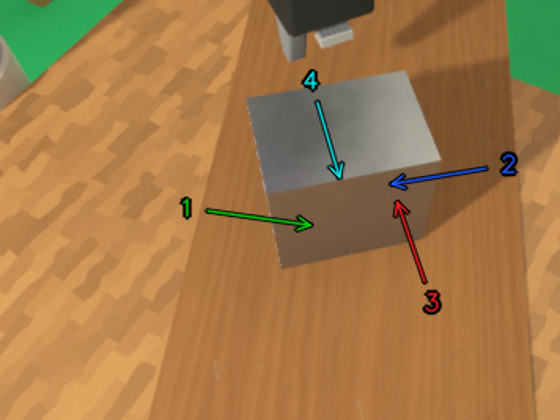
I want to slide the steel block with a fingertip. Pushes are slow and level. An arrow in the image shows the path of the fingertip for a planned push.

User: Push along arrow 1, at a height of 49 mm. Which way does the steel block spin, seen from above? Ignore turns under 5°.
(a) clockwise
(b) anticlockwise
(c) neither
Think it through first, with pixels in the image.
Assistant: The push goes from [207, 210] to [310, 225].
In the image, it goes mostly right.
The center of mass is at [340, 174]. Projected to the push's height, it's at [340, 164].
The push's line passes below the center of mass.
Pushing right, below the center of mass, turns it counterclockwise.
Answer: b
